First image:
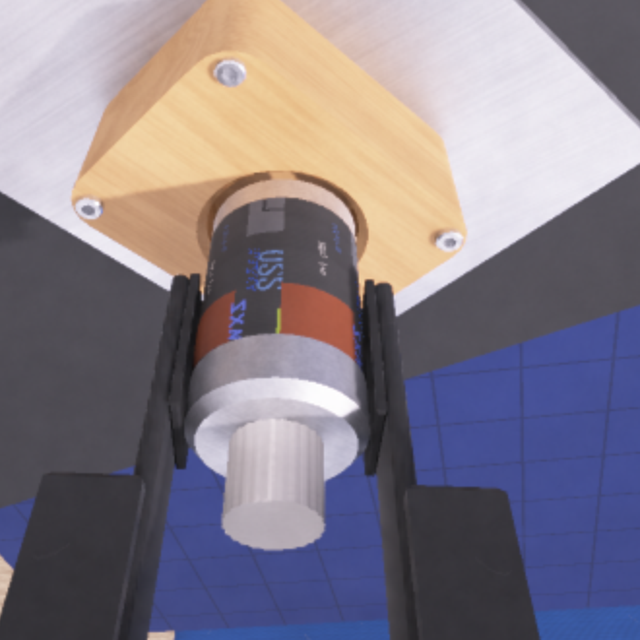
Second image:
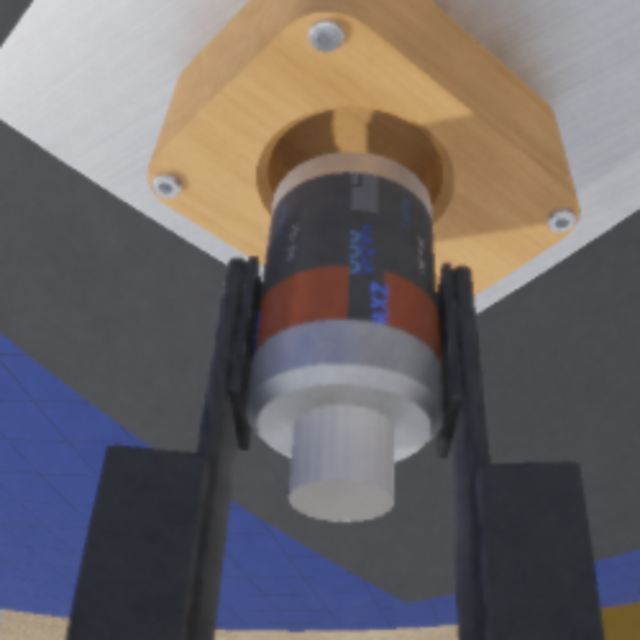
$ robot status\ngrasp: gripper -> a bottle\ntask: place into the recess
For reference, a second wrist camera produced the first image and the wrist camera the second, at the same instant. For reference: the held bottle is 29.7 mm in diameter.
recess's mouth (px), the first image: [282, 236]
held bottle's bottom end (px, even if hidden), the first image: [284, 226]
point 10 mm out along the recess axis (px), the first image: [280, 271]
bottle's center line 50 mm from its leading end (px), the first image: [276, 452]
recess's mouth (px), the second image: [355, 184]
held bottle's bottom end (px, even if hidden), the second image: [352, 204]
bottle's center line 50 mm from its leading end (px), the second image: [343, 436]
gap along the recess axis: 1.1 mm
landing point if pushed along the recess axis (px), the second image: [352, 200]
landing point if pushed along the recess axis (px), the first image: [284, 222]

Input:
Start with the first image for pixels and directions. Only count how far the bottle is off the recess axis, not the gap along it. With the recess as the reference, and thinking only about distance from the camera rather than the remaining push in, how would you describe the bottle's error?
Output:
Closer to the camera than the target

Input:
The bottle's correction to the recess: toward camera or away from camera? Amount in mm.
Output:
Away from camera, 4.1 mm.

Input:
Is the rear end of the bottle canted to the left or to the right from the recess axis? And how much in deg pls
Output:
0°

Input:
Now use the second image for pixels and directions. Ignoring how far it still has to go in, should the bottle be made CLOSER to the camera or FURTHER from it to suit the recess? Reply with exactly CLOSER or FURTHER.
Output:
CLOSER
